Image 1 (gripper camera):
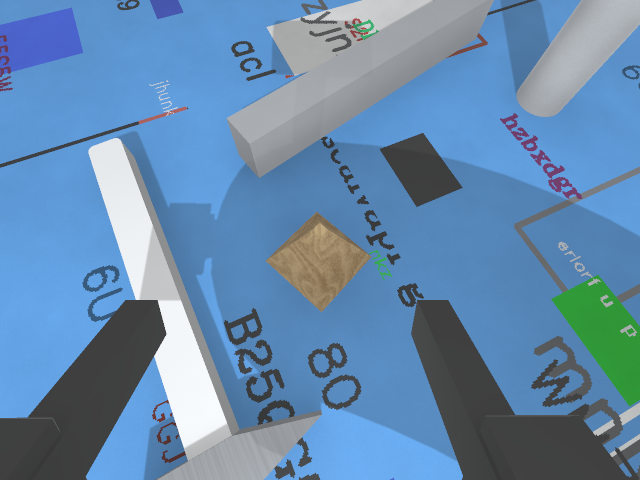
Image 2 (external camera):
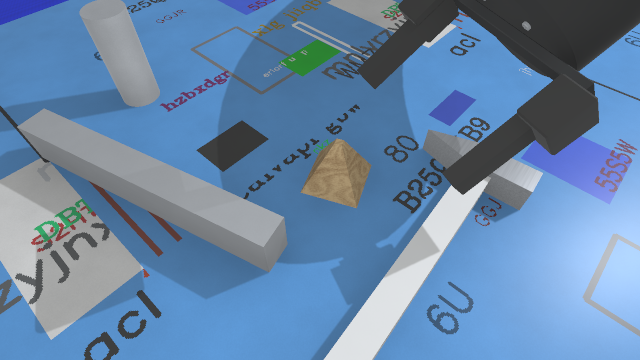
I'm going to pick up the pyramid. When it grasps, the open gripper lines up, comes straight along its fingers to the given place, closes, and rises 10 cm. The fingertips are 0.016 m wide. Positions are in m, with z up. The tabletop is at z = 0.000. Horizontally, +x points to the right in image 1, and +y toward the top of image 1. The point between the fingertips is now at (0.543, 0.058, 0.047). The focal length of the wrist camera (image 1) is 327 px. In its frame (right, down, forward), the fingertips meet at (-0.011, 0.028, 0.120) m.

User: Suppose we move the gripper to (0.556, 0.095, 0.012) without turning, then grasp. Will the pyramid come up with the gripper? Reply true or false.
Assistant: false
